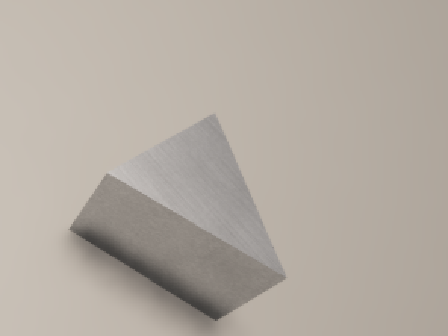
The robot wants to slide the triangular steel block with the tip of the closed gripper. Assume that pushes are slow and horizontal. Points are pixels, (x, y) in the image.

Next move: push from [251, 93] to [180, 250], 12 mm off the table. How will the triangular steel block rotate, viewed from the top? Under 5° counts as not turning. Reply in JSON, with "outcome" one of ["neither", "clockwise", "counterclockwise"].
{"outcome": "clockwise"}
